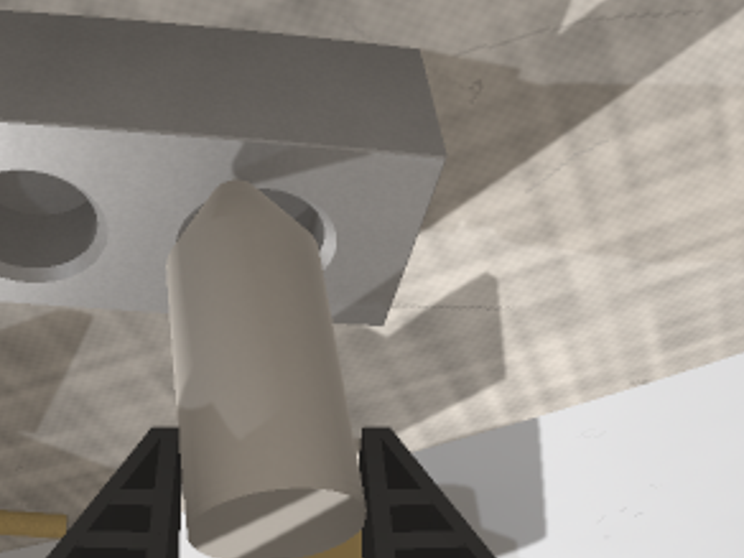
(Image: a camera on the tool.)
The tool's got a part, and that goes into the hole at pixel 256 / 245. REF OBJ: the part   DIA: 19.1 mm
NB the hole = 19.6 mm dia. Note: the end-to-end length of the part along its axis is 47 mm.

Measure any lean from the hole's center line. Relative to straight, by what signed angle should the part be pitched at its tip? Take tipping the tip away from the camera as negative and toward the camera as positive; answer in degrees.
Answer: -4°

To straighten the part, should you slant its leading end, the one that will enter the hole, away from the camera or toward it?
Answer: away

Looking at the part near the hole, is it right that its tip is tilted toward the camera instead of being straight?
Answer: Yes

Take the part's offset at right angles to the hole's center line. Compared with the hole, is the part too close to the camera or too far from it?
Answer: Too close

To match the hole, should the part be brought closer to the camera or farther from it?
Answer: Farther

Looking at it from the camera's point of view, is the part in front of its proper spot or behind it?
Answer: front

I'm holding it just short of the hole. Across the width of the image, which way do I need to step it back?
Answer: To the right.

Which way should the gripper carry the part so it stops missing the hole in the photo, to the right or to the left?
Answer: It should carry it to the right.

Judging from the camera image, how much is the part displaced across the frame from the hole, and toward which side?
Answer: 2.6 mm toward the left

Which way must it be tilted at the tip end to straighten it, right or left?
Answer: right
